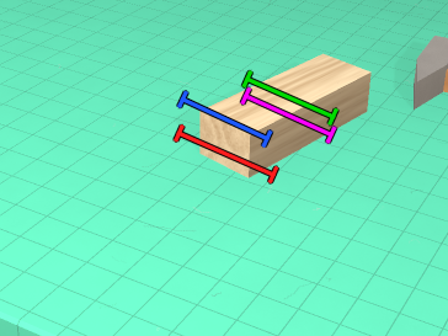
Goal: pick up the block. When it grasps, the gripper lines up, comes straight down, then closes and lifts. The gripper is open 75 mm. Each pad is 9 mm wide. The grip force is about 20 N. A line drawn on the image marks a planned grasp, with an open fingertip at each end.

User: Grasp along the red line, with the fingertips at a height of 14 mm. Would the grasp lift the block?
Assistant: No
